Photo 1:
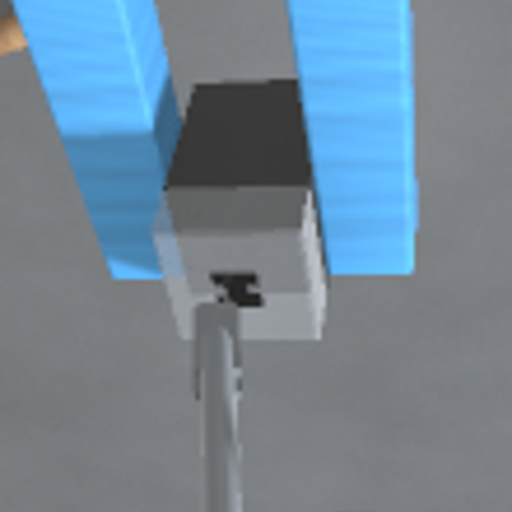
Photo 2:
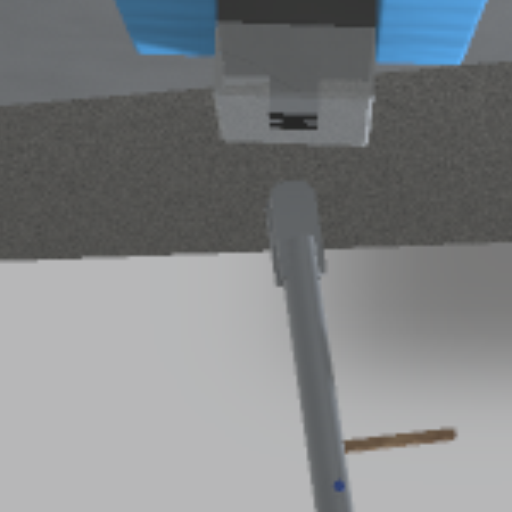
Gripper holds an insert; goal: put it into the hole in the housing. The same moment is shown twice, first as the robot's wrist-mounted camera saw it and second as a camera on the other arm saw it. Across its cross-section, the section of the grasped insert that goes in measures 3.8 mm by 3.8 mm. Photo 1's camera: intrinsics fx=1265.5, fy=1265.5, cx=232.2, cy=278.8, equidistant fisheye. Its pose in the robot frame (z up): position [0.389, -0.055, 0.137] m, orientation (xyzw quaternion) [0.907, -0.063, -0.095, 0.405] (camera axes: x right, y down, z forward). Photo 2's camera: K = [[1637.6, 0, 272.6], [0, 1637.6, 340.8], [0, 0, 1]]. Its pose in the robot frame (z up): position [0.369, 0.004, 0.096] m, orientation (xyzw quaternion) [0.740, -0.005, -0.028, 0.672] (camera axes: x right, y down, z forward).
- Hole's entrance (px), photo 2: [293, 121]
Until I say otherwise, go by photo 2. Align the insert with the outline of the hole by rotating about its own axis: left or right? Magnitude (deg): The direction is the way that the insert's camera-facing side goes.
Can't tell exactly from this view: somewhere between 36 degrees left and 0 degrees. I'd look again from closer, or from another side.
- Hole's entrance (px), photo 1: [236, 290]
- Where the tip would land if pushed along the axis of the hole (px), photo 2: [291, 106]
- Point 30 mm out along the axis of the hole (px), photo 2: [277, 455]
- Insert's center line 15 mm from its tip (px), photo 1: [219, 445]
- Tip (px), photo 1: [215, 312]
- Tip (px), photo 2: [287, 185]
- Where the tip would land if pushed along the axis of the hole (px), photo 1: [227, 256]
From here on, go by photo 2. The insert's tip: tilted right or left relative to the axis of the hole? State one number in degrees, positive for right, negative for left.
-10
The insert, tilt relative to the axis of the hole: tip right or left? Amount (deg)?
10 degrees left
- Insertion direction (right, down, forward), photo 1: [0.15, -0.69, 0.71]
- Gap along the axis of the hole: 7.1 mm
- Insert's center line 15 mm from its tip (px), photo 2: [311, 355]
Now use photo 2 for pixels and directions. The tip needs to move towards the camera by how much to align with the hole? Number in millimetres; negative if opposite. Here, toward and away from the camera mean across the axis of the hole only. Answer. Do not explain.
-4.2
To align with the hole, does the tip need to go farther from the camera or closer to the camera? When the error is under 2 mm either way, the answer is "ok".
Farther
